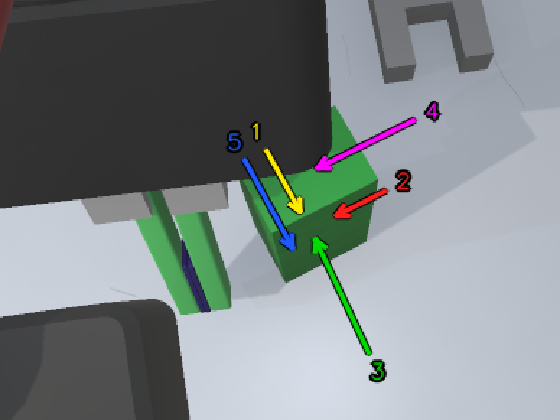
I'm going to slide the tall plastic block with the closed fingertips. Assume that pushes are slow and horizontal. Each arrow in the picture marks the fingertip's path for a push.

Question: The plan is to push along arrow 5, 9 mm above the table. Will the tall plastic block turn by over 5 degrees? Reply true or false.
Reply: true
